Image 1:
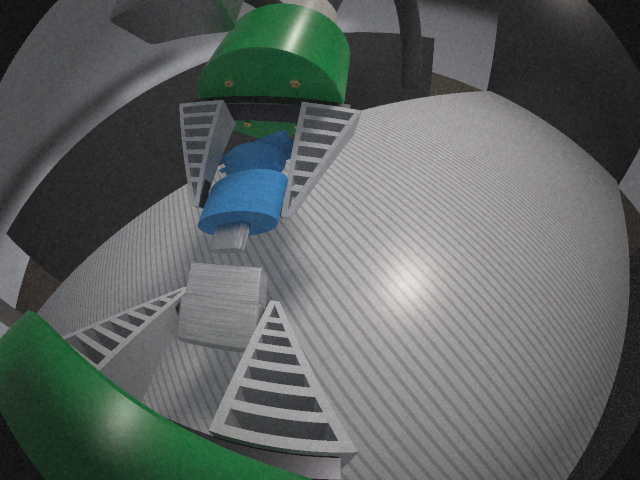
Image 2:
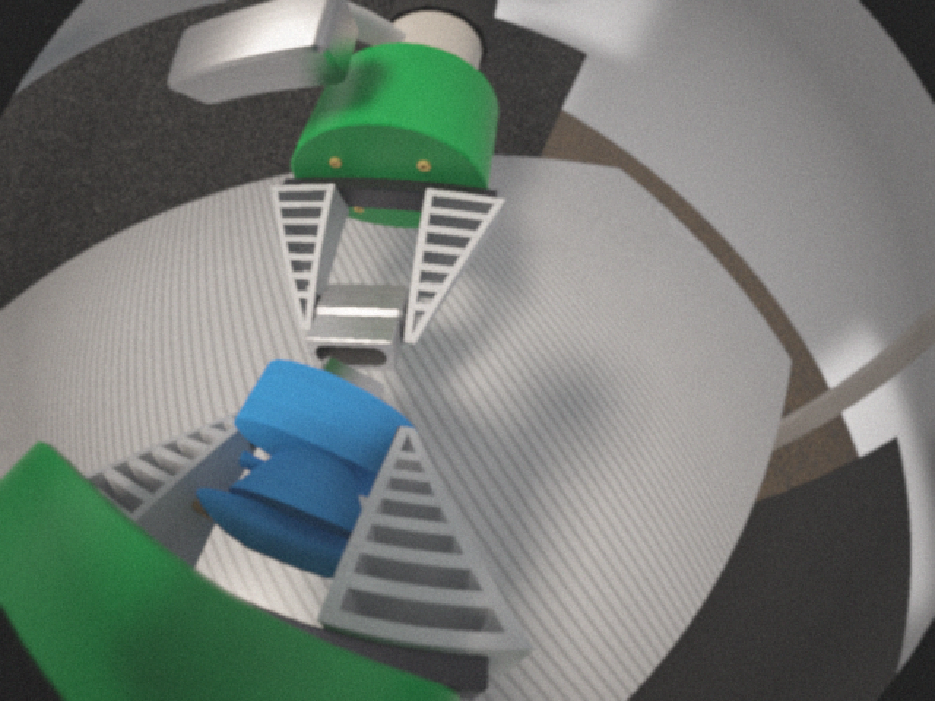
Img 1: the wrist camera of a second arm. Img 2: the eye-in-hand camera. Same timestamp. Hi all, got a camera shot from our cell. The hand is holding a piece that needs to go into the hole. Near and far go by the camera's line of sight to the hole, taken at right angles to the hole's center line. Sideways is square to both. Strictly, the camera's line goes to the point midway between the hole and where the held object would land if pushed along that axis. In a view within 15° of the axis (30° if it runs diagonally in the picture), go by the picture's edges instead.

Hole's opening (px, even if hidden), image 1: (229, 269)
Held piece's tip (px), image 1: (225, 251)
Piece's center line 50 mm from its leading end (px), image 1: (253, 164)
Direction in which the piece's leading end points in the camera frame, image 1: [-0.12, 0.92, -0.36]
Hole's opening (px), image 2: (349, 355)
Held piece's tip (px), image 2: (354, 374)
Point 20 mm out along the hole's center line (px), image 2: (335, 402)
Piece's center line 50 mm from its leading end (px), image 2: (300, 519)
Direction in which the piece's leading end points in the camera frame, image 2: [0.07, -0.68, 0.73]
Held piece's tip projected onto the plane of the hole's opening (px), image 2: (359, 356)
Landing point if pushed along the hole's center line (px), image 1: (221, 269)
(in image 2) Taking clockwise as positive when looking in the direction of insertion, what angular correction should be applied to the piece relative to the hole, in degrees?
-30°
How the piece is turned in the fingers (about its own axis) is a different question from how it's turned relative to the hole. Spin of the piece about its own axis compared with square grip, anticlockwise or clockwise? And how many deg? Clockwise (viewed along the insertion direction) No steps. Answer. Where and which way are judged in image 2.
Clockwise, 30°
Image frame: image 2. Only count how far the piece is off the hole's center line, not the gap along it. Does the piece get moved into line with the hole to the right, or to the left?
left
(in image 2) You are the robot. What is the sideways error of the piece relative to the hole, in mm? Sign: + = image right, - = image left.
+3.4 mm
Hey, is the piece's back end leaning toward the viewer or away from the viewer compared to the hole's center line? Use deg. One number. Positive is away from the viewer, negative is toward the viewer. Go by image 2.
0
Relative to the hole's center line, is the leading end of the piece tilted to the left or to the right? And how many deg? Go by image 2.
Right, 6°
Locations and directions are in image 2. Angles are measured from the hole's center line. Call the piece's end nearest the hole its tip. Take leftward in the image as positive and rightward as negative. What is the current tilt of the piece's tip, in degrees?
-6°
